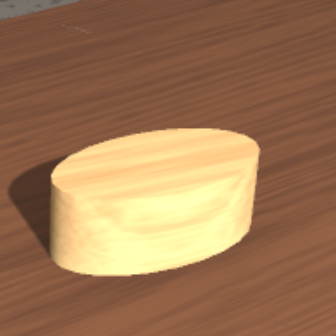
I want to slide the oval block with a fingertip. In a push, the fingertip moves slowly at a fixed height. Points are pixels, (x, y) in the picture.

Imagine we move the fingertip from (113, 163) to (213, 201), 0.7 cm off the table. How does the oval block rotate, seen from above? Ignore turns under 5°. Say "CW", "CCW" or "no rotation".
CW
